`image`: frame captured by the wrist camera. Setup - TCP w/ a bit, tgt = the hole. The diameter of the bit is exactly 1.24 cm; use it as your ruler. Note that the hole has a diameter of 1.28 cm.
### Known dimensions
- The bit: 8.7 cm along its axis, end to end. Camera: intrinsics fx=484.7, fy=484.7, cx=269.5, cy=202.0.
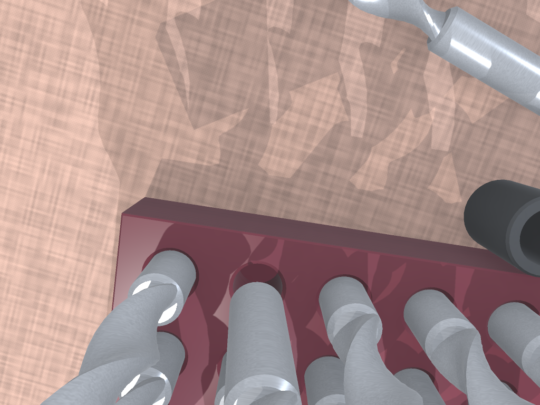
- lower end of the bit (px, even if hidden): [256, 304]
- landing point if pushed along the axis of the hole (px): [257, 288]
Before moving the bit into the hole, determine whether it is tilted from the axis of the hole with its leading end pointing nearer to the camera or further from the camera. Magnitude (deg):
nearer, 2.5 degrees
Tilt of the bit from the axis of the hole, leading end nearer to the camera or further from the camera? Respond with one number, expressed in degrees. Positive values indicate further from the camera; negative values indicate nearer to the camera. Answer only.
-2.5
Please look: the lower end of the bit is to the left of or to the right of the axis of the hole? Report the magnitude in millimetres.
0.0 mm
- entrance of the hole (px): [257, 288]
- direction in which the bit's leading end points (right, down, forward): [-0.05, -0.23, 0.97]
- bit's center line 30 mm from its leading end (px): [261, 380]
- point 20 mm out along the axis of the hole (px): [255, 322]
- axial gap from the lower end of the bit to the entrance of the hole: 10.5 mm
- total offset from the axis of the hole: 0.0 mm
